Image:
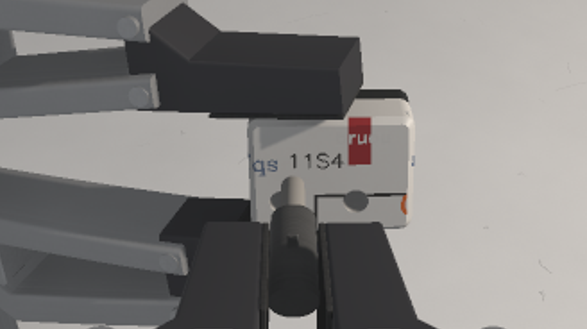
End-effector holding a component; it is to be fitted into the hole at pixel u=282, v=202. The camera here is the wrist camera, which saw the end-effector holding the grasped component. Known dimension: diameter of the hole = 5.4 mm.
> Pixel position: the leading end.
(292, 185)
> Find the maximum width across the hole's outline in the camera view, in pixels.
26
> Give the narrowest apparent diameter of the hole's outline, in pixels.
22
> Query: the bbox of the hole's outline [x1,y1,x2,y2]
[269, 191, 295, 213]
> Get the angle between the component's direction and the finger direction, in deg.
5.6
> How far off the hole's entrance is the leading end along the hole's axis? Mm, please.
5.5 mm
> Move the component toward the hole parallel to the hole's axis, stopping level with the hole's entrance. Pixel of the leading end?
(293, 173)
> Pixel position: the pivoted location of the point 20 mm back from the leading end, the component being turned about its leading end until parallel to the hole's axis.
(290, 237)
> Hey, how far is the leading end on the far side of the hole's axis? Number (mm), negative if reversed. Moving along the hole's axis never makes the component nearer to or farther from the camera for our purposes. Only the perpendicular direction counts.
-7.0
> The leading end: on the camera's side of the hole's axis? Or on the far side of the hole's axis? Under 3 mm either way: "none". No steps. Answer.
Camera's side
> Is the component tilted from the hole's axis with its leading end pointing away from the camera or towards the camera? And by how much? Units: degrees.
1.0° towards
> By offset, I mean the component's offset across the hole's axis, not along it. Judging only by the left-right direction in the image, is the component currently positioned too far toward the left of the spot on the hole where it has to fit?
No
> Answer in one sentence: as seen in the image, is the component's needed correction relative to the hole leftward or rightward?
Its needed correction is leftward.
